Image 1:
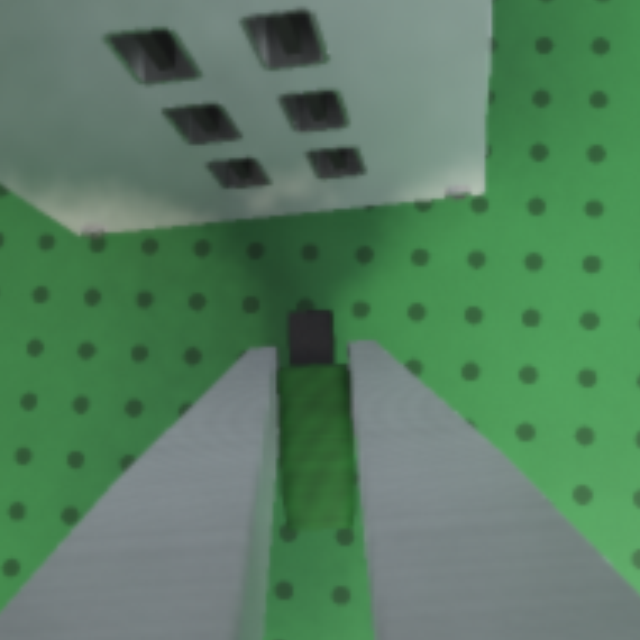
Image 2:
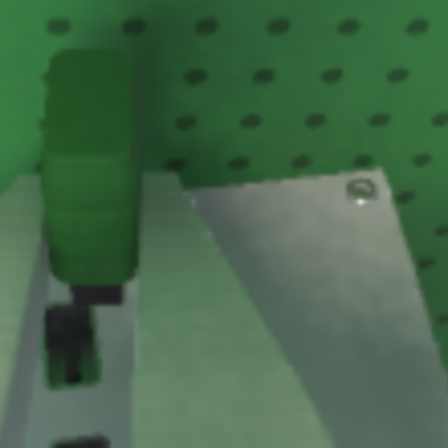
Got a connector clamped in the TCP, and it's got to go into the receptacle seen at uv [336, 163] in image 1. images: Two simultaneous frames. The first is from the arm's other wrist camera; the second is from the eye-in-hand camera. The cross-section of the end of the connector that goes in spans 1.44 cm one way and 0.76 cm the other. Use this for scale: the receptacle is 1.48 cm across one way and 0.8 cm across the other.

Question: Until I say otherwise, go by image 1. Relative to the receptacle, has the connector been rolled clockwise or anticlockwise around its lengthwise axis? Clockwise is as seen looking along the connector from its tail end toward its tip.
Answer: Clockwise
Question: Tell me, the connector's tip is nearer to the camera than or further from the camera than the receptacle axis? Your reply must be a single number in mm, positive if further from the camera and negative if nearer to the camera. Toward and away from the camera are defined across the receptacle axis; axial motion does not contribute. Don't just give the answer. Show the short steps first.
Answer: Image 1: tip at (311, 318), receptacle at (336, 163)
Image 2: tip at (99, 263), receptacle at (69, 343)
Let g be the gap along the axis, d the offset away from image 1's camera, and s the offset to the right in image 1
s ≈ -6.3 mm
In image 1 it looks 25.9 mm out along the axis: 0.94 g + 0.33 d + 0.01 s = 25.9
In image 2 it looks 10.7 mm out along the axis: 0.49 g + 0.86 d + 0.15 s = 10.7
Solving: g = 28.6 mm, d = -2.7 mm
So: -2.7
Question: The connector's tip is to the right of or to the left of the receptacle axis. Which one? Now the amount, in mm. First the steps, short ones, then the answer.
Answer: Tip at (311, 318), receptacle at (336, 163)
Gap along the axis ≈ 28.4 mm
Pushed straight in, it lands at (300, 160)
Its miss has a component of 35.6 px to the left
Scale that way ≈ 5.61 px/mm
Offset = 35.6 / 5.61 = 6.3 mm
So: 6.3 mm left
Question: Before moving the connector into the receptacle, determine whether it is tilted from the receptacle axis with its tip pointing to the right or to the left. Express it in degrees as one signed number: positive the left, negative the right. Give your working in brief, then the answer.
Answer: Tip at (311, 318)
30 mm back along its center line: (320, 492)
If it were straight, that would be at (322, 492)
The difference has a component of 2.9 px to the left
At about 5.93 px/mm, that's 2.9 / 5.93 = 0.5 mm
Its tail end leans asin(0.5 / 30) = 1° that way, so its tip points to the right
So: -1
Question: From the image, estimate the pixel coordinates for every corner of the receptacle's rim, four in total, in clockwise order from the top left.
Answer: (308, 151), (353, 146), (362, 173), (320, 178)
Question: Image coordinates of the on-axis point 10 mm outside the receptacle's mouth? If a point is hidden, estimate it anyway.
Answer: (340, 217)
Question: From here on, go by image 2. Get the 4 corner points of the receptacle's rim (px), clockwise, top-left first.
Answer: (42, 307), (89, 302), (98, 381), (48, 387)
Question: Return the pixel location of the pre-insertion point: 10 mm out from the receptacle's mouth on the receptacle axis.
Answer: (65, 312)
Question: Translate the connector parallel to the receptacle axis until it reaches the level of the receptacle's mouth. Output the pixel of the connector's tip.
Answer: (107, 358)
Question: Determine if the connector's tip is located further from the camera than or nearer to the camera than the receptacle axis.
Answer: Nearer
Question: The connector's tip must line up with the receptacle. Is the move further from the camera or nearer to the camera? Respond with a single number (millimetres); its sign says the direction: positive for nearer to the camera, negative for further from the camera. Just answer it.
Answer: -3.7
